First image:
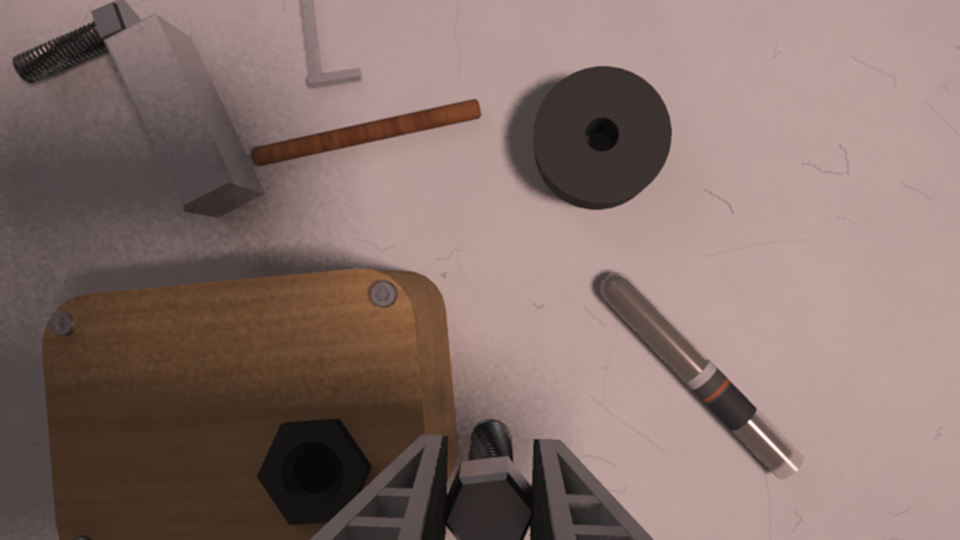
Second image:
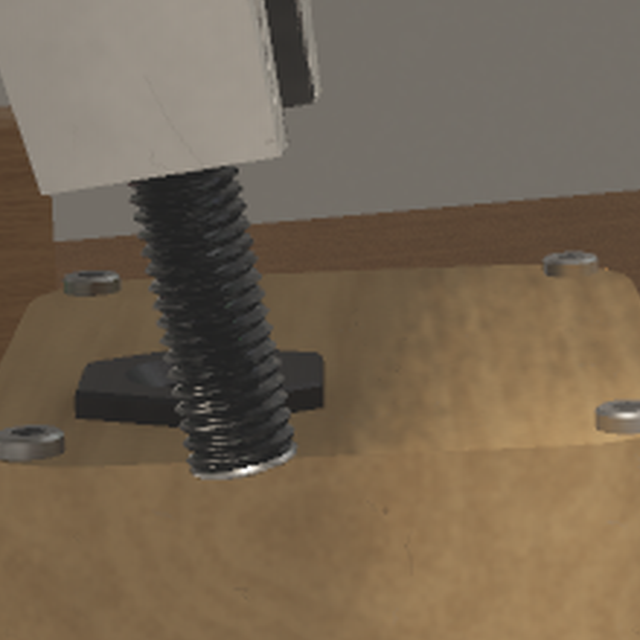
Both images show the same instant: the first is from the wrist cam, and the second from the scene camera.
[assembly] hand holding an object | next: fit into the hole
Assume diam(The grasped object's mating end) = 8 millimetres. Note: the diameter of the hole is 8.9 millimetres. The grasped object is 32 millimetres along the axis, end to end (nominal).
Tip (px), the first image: (491, 437)
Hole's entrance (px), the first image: (312, 473)
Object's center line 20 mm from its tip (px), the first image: (490, 482)
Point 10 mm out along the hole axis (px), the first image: (295, 487)
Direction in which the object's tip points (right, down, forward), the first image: [0.03, -0.14, 0.99]
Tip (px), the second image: (244, 463)
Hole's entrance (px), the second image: (201, 371)
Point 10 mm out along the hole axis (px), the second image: (195, 249)
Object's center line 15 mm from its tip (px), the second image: (200, 260)
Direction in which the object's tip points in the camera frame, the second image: [0.17, 0.95, 0.27]
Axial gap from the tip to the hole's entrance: 1 mm
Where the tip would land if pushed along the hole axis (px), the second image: (245, 473)
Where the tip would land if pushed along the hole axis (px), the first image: (491, 437)
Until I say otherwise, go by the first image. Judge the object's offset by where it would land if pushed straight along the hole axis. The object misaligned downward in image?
No
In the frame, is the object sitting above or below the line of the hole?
Above
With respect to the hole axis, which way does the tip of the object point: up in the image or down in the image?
Up
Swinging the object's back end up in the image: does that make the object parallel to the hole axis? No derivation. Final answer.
Yes
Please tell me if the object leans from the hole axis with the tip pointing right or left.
Left
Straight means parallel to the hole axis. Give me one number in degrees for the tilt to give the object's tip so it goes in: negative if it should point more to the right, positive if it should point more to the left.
-3°
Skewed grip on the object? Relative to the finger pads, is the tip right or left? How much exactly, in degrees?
0 degrees
